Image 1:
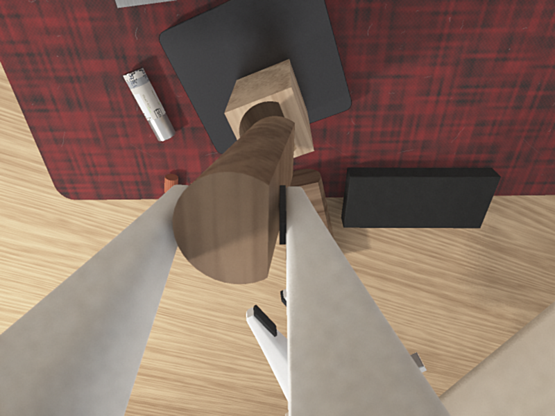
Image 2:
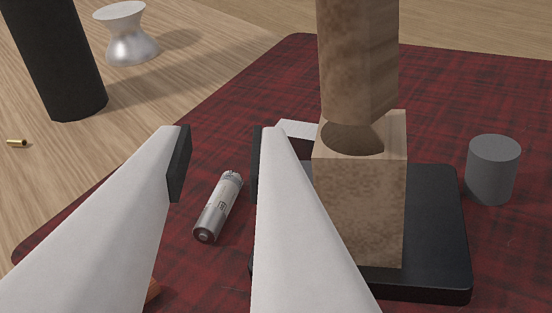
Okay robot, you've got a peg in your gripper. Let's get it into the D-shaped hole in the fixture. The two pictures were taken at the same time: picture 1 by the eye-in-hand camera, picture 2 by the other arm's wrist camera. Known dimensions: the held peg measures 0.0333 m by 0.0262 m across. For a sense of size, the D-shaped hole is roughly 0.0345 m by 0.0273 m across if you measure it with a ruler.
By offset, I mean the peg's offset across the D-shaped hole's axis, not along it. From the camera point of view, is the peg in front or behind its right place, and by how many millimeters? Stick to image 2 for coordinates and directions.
In front, 4.4 mm

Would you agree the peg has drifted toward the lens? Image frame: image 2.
Yes

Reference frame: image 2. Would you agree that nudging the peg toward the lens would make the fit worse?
Yes

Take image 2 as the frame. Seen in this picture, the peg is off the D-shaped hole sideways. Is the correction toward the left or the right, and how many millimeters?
Toward the left, 1.1 mm

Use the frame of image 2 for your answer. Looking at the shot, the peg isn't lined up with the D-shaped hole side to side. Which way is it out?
Right

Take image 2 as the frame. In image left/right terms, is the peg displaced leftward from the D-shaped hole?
No

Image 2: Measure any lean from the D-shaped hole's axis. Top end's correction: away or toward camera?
toward

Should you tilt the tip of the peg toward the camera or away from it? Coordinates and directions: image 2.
away
